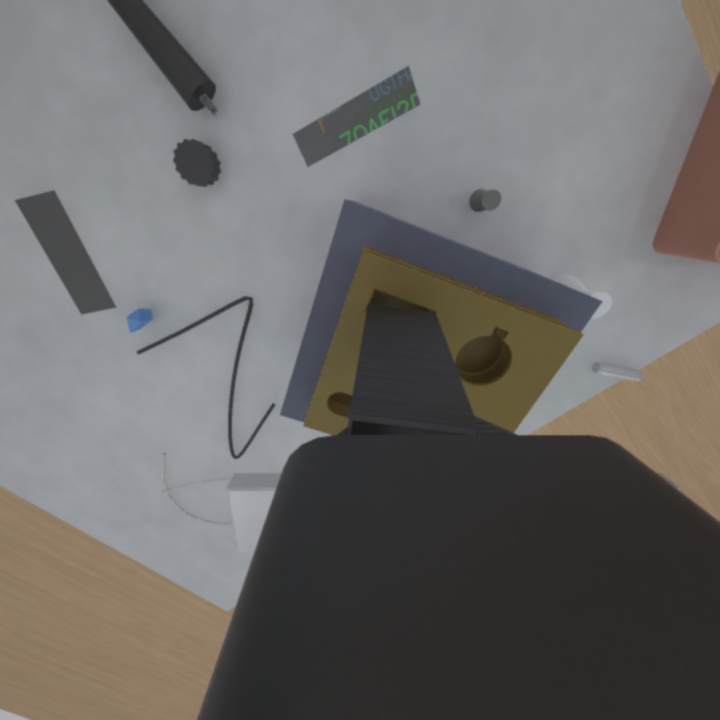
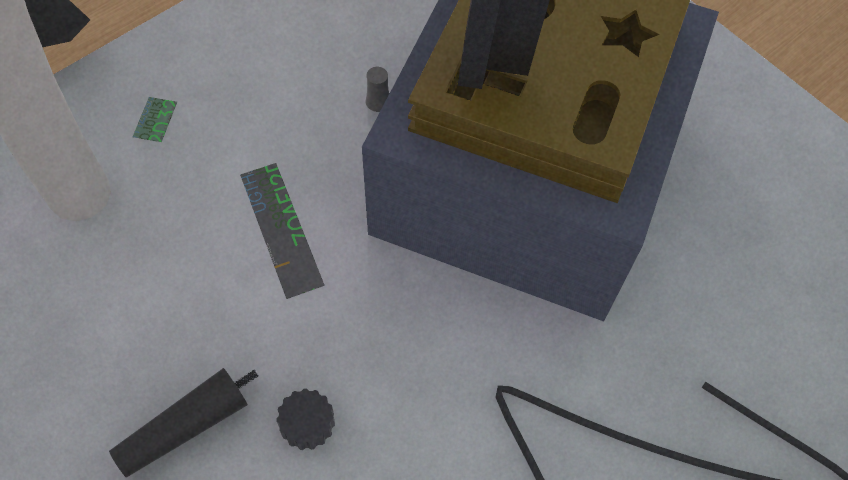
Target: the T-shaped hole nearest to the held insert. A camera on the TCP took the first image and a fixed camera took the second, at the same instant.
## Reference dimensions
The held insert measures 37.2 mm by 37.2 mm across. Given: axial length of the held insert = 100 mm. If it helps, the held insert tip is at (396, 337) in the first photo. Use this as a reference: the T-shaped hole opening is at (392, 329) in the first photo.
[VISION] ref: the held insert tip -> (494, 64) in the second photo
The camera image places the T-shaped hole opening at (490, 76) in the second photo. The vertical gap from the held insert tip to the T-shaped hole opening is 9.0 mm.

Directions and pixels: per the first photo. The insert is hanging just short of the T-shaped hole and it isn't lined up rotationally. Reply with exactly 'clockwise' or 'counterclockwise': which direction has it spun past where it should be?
counterclockwise

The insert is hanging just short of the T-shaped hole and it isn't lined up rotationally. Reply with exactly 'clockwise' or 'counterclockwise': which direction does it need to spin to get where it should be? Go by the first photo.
clockwise

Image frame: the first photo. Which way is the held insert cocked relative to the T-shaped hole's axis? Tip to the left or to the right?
right

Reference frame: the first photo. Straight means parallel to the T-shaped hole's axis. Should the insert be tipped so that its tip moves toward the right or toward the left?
Its tip should move toward the left.

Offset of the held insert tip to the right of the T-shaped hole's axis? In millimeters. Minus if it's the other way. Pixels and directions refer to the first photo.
1

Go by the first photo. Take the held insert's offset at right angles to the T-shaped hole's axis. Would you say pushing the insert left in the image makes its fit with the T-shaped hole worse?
No

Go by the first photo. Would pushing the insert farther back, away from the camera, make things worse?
Yes

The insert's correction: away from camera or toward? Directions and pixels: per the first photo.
Toward the camera.

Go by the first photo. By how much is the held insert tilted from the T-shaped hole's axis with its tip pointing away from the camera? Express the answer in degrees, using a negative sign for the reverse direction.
-2

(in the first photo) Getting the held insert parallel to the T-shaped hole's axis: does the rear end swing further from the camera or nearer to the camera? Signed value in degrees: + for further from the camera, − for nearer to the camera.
-2

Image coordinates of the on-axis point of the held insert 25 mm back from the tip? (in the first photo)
(397, 358)

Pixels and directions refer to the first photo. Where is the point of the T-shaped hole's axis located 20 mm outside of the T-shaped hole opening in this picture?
(394, 342)

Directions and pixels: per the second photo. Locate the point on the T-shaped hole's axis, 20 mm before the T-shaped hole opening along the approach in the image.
(494, 53)

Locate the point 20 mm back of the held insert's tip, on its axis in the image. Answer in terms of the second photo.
(500, 41)

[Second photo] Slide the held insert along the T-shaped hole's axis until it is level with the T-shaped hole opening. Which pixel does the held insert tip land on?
(493, 74)

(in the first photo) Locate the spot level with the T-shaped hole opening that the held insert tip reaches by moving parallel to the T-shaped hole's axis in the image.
(395, 332)

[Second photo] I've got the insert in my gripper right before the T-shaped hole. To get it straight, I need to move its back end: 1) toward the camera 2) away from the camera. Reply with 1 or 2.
2
